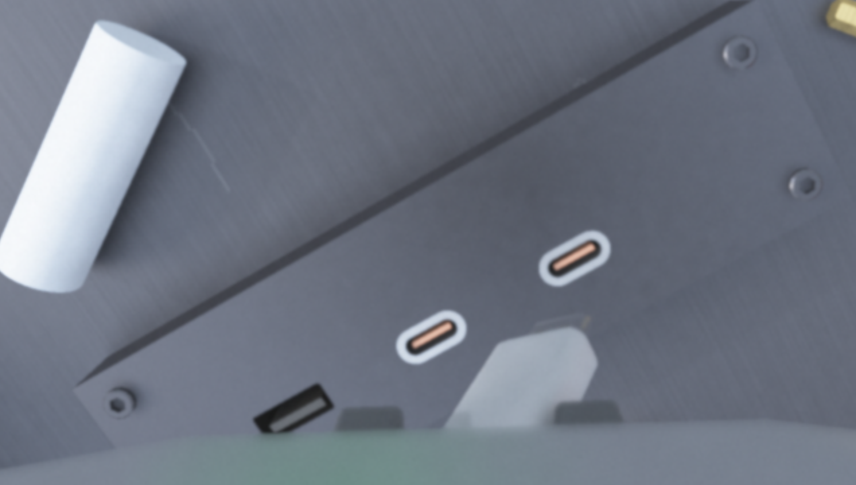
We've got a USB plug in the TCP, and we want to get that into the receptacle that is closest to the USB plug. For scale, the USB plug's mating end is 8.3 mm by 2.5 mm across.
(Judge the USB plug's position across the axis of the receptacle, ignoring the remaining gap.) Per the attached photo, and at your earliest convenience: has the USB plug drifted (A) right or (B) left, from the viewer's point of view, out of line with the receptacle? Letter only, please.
B
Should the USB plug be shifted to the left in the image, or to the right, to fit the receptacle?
It should be shifted to the right.
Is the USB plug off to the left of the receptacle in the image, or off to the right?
It's off to the left.
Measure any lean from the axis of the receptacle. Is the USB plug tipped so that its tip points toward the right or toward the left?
Its tip points toward the right.
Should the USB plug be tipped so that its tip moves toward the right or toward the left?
Its tip should move toward the left.
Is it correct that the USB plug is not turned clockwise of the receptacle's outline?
No
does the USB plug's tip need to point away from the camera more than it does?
yes
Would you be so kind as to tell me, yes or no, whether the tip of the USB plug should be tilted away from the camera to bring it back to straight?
Yes
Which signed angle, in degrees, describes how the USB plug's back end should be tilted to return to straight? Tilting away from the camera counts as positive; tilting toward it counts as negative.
-6°
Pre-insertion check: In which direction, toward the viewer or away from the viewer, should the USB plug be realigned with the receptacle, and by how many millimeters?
Toward the viewer, 1.7 mm
